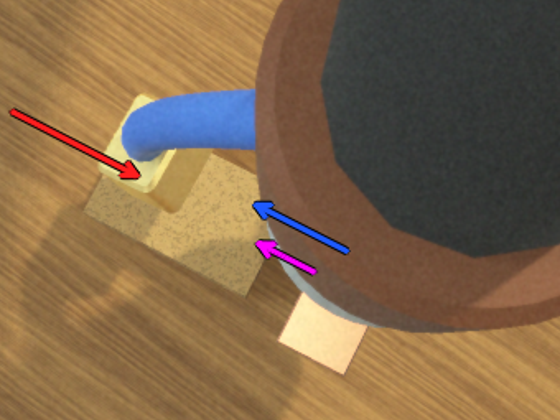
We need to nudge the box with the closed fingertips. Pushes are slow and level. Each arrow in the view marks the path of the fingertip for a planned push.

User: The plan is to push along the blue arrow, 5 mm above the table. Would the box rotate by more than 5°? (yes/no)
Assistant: yes
